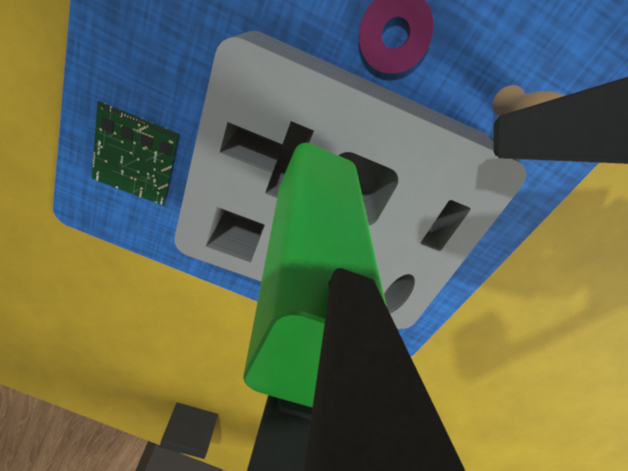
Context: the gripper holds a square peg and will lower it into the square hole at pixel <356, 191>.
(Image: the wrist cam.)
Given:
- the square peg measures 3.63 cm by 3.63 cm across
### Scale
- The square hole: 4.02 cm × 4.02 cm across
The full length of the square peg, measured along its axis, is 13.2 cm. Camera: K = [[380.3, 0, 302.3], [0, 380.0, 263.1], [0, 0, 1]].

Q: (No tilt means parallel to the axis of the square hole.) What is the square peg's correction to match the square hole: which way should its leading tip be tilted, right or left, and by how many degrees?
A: Right, 3 degrees
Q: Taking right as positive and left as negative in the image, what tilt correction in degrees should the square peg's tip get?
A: 3°
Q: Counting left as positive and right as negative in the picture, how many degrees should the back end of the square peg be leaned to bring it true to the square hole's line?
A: 3°
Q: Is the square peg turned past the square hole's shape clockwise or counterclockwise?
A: clockwise
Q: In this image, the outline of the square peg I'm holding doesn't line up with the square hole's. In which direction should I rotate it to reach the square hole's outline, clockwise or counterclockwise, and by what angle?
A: Counterclockwise, 2°.
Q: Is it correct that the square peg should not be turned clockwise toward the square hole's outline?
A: Yes
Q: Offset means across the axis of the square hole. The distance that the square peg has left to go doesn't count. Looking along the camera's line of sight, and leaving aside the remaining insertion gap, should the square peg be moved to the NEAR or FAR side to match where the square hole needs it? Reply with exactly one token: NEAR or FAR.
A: FAR
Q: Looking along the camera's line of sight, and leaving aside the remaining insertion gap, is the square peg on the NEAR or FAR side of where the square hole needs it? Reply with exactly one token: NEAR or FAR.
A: NEAR
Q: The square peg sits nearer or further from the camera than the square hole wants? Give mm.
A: Nearer, 10.6 mm.
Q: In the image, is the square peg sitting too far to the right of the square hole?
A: No
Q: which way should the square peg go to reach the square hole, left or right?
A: right
